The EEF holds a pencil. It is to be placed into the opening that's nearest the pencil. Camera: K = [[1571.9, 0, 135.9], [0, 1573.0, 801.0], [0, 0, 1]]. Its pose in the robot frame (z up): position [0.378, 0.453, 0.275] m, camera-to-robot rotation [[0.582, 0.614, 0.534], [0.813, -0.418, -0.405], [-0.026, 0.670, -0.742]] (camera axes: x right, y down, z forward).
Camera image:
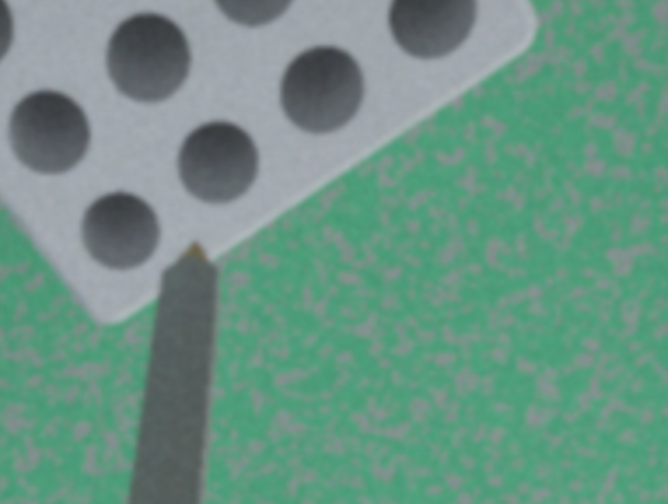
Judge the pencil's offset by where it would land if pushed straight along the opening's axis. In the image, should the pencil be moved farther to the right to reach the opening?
Yes

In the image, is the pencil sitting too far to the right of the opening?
No

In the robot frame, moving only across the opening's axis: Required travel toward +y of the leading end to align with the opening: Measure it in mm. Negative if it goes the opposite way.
4.6

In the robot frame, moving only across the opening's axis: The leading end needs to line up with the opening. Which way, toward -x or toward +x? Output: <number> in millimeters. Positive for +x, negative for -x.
-0.9

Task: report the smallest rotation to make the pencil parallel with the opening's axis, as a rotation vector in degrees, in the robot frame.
[-2, 2, 0]

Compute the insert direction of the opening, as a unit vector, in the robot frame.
[0.00, 0.00, -1.00]

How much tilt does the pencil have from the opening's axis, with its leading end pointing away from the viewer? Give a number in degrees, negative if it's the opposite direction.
0.2

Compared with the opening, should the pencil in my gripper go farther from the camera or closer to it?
It should go closer to the camera.

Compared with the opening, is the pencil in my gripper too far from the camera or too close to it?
It's too far from the camera.

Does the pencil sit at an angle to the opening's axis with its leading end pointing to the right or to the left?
right

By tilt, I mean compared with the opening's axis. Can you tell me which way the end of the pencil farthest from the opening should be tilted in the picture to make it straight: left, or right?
Right

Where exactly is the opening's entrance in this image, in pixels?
(218, 163)

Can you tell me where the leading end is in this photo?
(196, 242)

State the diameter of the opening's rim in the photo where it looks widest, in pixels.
85 px

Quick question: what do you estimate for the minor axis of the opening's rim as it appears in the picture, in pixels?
82 px

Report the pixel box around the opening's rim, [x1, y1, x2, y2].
[176, 120, 259, 204]

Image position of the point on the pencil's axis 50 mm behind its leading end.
(176, 414)

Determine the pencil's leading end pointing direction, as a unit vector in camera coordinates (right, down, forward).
[0.07, -0.67, 0.74]

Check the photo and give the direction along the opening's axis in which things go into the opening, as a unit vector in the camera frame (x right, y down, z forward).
[0.03, -0.67, 0.74]

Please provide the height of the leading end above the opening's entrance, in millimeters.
21.0 mm

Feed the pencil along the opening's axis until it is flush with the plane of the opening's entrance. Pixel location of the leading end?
(195, 185)

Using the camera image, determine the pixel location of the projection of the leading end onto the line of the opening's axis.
(220, 218)

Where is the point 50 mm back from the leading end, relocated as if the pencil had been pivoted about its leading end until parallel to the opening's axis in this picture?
(197, 415)

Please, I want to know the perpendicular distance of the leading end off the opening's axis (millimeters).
4.7 mm
